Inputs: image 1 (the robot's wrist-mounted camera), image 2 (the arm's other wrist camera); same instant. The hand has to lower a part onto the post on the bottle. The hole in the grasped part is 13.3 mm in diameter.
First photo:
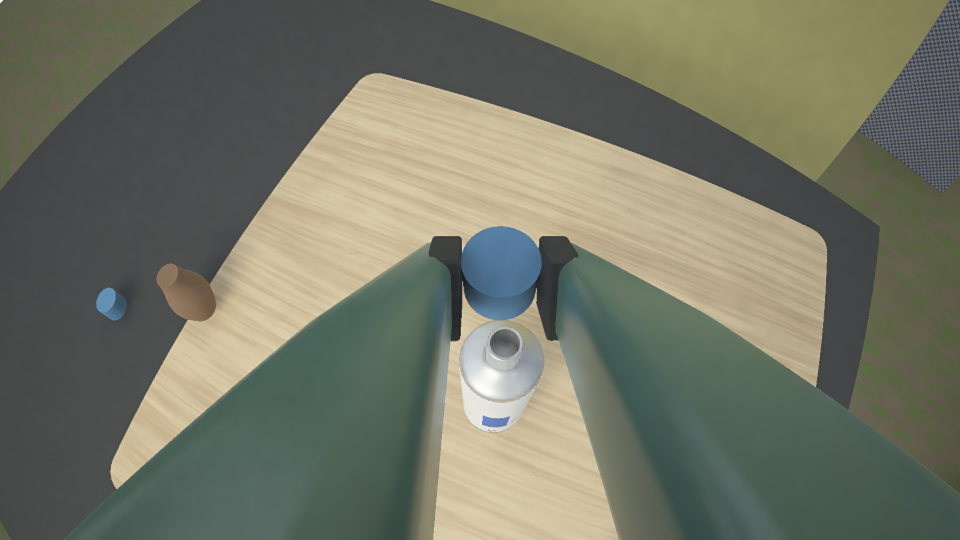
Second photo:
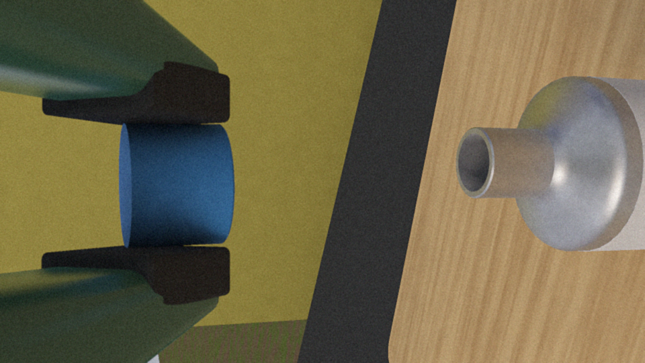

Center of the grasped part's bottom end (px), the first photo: (499, 286)
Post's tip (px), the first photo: (505, 343)
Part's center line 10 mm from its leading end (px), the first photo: (500, 268)
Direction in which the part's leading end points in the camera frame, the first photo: [0.02, 0.45, 0.89]
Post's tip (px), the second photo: (473, 162)
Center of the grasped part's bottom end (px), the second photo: (220, 183)
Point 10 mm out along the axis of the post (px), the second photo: (420, 161)
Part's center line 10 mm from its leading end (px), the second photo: (152, 185)
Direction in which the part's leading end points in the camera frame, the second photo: [0.94, -0.02, 0.35]
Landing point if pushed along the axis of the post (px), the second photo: (472, 184)
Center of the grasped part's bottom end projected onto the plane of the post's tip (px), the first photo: (493, 342)

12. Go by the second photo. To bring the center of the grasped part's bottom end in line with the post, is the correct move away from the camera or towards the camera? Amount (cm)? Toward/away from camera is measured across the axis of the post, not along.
Towards, 0.02 cm

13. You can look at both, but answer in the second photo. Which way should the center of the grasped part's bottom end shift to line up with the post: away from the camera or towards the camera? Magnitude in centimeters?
Towards, 0.02 cm

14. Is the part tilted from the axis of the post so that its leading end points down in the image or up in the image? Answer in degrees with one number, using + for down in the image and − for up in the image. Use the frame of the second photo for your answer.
-1

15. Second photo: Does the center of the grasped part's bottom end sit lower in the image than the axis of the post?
Yes

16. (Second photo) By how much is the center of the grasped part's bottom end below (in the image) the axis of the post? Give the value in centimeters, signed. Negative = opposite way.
0.38

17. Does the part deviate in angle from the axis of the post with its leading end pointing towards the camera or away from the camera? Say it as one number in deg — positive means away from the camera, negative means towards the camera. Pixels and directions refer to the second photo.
0
